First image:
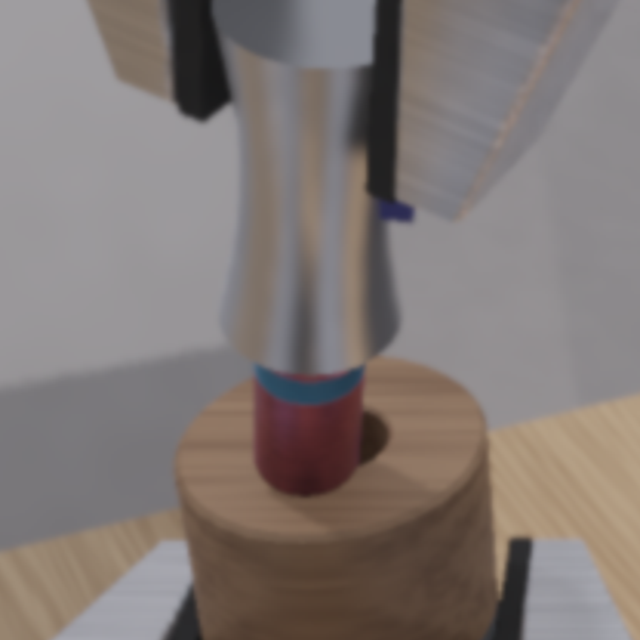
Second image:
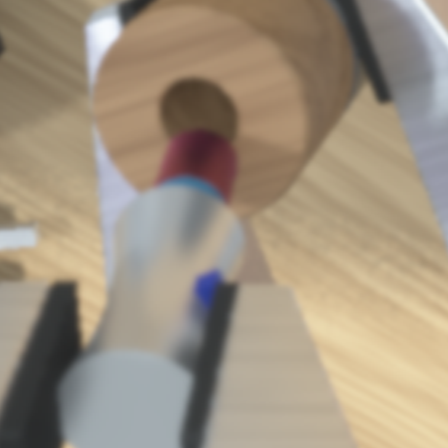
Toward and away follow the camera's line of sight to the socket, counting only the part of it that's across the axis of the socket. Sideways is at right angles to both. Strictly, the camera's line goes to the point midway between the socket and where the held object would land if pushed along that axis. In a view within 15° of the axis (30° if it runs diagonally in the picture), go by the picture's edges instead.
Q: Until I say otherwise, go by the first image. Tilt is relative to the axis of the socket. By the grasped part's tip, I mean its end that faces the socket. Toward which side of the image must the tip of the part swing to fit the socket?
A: Right
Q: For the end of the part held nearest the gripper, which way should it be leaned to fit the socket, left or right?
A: left
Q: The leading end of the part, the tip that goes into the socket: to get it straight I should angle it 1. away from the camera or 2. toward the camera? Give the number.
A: 2
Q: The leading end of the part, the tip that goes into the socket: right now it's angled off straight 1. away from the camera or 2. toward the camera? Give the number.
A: 1
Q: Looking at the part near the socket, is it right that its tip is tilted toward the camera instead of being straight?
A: No
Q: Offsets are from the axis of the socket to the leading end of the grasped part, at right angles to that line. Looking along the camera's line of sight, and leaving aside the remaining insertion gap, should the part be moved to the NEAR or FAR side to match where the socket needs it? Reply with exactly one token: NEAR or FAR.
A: FAR
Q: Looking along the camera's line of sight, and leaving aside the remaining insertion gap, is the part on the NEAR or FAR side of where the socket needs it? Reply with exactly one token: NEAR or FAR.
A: NEAR
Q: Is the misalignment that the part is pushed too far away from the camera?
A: No
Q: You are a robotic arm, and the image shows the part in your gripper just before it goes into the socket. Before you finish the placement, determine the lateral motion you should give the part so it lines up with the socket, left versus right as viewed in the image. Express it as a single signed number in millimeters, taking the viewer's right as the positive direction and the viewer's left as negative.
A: +1.7 mm
